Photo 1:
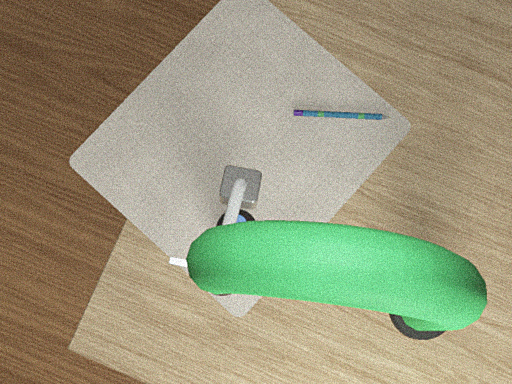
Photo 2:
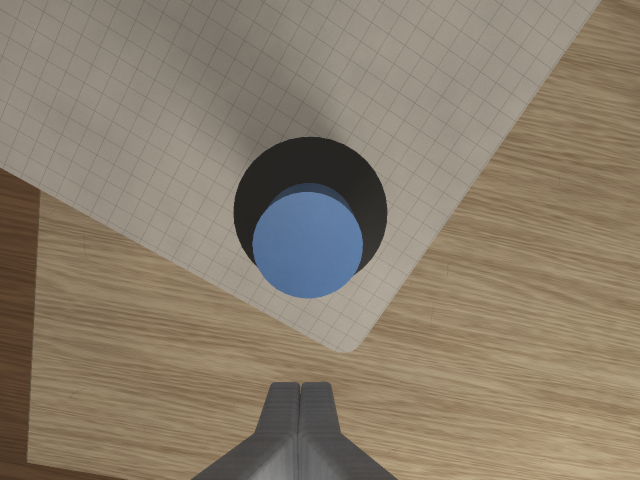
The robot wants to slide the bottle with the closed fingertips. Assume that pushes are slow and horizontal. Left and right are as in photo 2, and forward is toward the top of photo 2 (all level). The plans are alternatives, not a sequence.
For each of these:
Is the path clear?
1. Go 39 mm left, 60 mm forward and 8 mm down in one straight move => Yes
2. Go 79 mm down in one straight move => Yes
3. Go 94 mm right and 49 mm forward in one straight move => Yes
